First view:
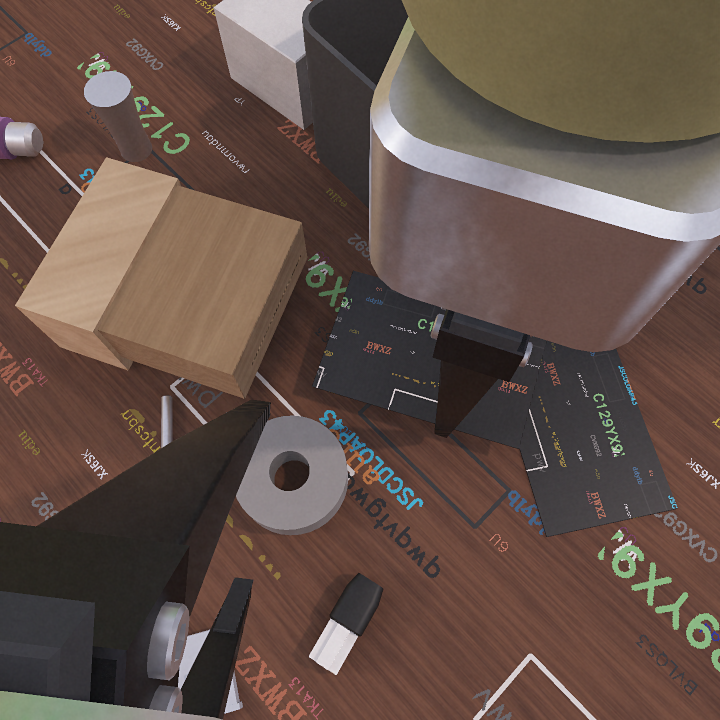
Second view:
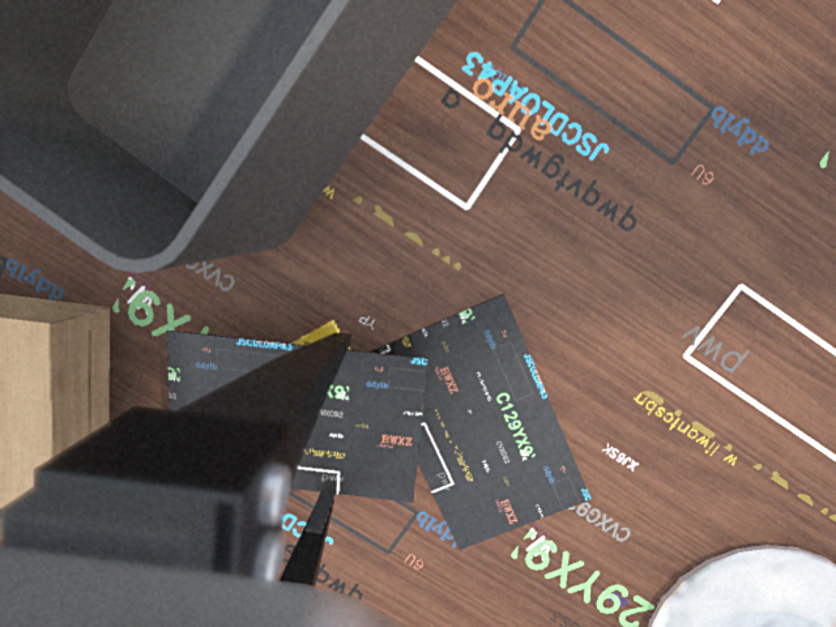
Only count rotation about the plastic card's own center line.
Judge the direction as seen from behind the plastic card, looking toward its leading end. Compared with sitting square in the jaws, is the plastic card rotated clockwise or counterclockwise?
Counterclockwise
